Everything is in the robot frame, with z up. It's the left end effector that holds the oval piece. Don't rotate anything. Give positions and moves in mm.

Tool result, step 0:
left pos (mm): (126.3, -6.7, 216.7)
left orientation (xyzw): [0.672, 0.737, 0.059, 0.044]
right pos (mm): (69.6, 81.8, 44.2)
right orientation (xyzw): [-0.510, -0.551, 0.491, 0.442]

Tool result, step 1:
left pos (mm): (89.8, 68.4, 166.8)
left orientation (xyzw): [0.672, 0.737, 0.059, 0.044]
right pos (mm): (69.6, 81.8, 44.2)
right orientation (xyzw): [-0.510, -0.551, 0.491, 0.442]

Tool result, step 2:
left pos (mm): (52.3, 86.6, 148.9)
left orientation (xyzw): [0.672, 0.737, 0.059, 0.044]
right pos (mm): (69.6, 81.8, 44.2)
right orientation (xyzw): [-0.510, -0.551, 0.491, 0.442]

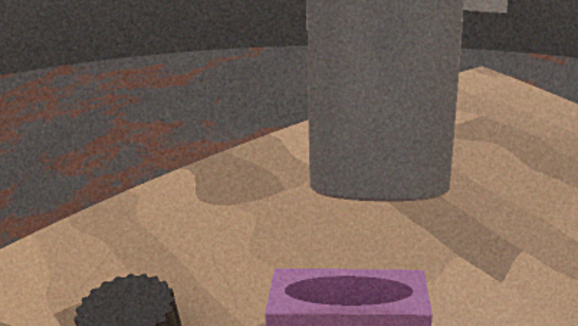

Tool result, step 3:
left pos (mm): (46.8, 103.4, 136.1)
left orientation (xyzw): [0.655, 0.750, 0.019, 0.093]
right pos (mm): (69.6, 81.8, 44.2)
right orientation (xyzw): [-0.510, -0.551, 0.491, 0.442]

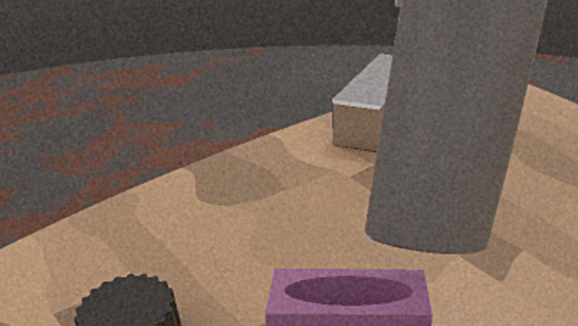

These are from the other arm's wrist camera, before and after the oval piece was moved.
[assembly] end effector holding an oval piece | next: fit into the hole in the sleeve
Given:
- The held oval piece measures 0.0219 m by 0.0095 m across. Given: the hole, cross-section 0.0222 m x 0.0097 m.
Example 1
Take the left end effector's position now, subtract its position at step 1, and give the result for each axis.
(-43.0, 35.0, -30.7)
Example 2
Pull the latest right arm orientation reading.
[-0.510, -0.551, 0.491, 0.442]
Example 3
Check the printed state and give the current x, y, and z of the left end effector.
(46.8, 103.4, 136.1)
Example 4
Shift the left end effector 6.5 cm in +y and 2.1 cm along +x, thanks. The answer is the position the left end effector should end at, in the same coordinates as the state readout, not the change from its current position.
(67.8, 168.4, 136.1)
